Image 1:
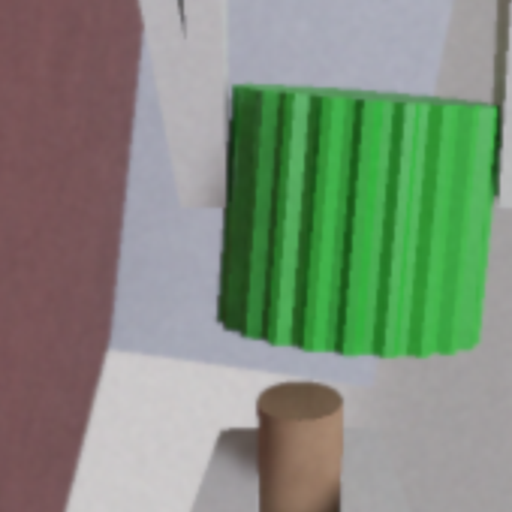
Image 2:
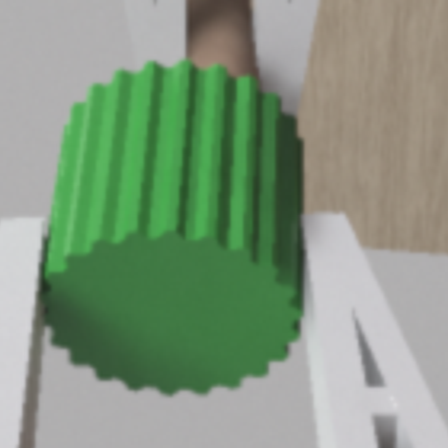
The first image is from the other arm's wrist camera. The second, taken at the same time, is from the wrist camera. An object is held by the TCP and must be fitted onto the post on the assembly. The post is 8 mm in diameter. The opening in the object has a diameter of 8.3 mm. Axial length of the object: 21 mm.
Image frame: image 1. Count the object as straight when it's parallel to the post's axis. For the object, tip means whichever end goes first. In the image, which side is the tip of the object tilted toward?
Left

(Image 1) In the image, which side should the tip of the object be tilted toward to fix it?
Right

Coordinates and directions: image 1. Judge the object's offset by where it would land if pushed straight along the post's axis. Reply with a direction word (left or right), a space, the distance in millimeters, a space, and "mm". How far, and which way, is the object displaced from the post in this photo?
right 4.3 mm

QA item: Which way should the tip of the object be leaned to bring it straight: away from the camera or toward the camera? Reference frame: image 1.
The tip should be leaned 14.0° away from the camera.

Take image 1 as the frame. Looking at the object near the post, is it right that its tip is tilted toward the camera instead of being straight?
Yes

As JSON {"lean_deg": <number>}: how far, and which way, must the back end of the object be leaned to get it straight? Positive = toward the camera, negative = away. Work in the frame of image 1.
{"lean_deg": 14.0}
